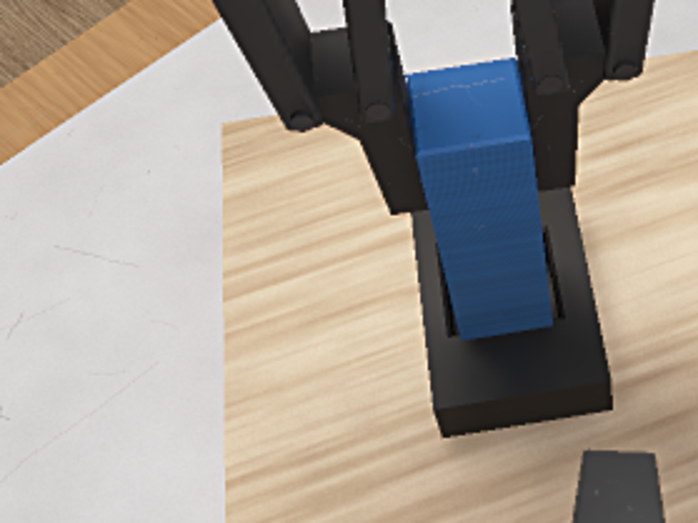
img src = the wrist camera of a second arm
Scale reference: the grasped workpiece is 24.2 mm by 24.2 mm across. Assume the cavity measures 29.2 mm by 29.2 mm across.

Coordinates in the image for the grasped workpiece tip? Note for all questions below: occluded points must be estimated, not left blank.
[501, 297]

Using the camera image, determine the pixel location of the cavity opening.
[498, 280]

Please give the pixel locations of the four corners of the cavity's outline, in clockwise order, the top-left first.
[439, 246], [544, 229], [560, 315], [451, 333]

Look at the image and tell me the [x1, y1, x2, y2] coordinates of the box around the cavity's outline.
[439, 229, 560, 333]

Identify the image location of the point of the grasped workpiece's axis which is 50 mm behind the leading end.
[479, 172]

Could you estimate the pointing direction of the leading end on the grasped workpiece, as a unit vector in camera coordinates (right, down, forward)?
[0.05, 0.51, 0.86]

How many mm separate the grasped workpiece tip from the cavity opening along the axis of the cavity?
2 mm

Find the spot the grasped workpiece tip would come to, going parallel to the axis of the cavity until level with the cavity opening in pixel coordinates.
[502, 301]

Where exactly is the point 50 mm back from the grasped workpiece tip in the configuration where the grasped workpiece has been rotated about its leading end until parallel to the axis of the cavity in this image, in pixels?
[479, 172]

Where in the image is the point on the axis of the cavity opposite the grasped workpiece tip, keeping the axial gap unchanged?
[498, 275]

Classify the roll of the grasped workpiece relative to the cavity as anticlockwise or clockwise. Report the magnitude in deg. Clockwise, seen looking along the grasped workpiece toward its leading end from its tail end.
0°

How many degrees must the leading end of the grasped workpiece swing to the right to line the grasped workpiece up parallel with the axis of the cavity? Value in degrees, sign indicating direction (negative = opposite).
0

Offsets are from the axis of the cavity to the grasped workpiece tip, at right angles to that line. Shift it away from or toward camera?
Away

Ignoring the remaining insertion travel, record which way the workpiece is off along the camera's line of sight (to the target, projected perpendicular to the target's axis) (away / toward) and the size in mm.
Toward, 7 mm
